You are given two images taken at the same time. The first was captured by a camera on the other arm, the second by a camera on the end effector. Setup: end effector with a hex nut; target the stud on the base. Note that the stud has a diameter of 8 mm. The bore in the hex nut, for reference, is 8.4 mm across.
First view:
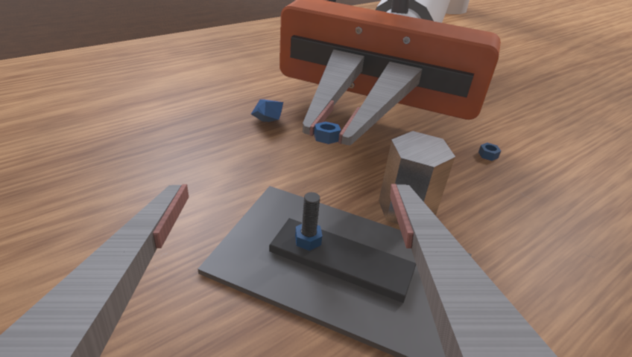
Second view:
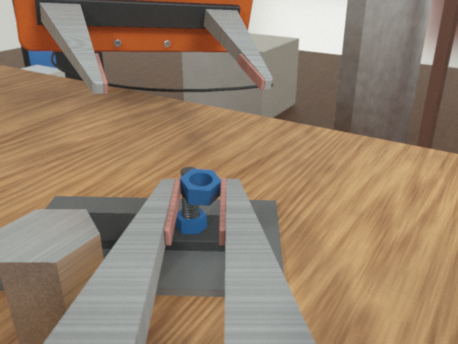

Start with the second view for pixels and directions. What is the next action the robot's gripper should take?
Swing the hex nut's top 2 deg left and 8 deg away from the camera, pivoting on its lower end. Shift the hex nut 4 mm left and 39 mm away from the camera. Then guide it straight on.

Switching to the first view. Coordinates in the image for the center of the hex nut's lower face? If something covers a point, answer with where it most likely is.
[326, 138]

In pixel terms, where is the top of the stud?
[312, 196]

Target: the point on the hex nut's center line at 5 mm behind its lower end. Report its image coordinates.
[327, 130]

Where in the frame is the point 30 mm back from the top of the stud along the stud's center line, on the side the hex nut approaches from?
[317, 144]

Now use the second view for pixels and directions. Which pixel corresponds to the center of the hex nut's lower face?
[200, 194]

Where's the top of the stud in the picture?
[189, 170]

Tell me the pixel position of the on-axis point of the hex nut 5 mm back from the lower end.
[200, 183]

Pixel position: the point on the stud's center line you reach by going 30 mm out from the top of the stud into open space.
[186, 105]

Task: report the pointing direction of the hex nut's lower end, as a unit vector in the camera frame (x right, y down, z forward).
[-0.05, 0.83, 0.56]

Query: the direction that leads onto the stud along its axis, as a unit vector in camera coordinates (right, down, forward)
[0.00, 0.90, 0.44]

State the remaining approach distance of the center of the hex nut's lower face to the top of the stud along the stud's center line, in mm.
9 mm

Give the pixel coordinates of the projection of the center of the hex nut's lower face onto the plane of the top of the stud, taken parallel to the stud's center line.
[201, 215]

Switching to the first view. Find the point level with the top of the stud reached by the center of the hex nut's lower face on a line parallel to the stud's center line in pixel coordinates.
[325, 152]
